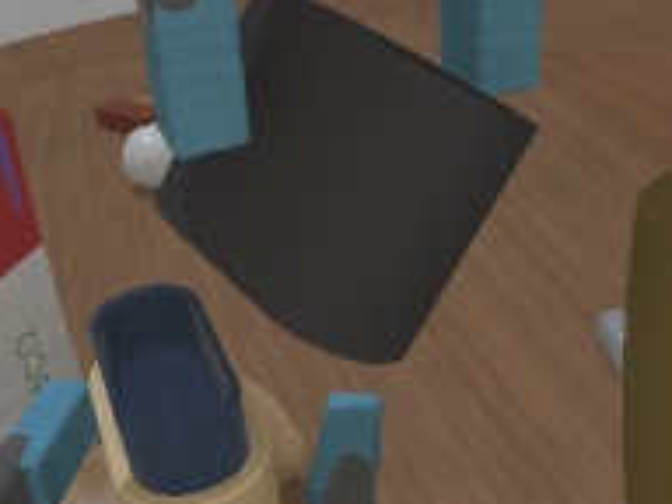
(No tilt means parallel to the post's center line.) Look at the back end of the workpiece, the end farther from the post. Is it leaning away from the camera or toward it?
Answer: Away
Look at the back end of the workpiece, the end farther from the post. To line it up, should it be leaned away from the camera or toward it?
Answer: Toward it
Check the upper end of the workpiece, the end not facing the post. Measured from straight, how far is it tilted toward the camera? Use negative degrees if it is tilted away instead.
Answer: -7°
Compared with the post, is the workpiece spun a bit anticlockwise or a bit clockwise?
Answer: anticlockwise
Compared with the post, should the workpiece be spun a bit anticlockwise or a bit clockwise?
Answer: clockwise
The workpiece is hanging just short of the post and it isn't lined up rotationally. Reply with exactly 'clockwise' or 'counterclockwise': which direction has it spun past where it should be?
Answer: counterclockwise
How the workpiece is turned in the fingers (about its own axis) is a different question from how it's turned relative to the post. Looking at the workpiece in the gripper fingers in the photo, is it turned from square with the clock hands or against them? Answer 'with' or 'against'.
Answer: against
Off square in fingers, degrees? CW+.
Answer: -21°
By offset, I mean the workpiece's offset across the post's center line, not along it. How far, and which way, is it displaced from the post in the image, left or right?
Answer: 15 mm right
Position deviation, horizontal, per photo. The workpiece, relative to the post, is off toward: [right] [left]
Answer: Right
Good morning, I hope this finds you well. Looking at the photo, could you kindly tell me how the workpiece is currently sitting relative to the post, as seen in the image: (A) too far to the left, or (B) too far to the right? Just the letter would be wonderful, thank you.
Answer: B
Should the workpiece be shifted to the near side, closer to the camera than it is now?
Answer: Yes
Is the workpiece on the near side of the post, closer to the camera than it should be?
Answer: No
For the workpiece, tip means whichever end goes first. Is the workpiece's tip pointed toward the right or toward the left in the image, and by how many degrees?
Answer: Toward the left, 33°
